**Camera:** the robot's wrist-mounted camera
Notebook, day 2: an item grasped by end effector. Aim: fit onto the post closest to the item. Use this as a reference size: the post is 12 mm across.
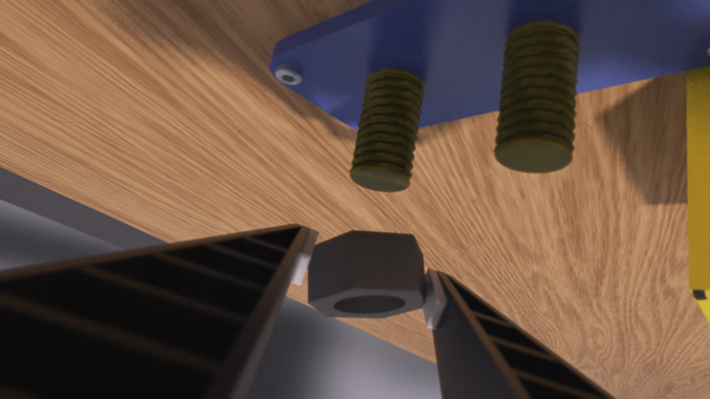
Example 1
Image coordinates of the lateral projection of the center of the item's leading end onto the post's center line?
(368, 249)
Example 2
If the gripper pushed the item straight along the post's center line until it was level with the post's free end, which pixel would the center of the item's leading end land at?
(378, 183)
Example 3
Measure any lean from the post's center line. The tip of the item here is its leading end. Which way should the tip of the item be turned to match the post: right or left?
Right
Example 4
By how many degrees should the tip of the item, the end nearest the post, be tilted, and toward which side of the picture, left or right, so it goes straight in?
12° to the right
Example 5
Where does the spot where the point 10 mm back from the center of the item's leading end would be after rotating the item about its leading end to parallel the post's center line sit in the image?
(357, 304)
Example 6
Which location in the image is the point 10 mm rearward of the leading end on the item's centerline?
(369, 303)
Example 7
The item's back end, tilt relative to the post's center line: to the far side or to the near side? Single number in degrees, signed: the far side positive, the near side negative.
-7
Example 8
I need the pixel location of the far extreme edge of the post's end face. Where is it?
(377, 191)
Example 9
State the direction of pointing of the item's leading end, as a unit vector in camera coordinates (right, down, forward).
[-0.04, -0.91, 0.42]
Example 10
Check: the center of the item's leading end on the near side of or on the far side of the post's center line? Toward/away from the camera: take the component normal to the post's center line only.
Far side
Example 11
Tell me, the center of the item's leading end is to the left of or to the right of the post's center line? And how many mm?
Left, 0.2 mm
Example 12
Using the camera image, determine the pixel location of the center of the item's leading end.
(366, 250)
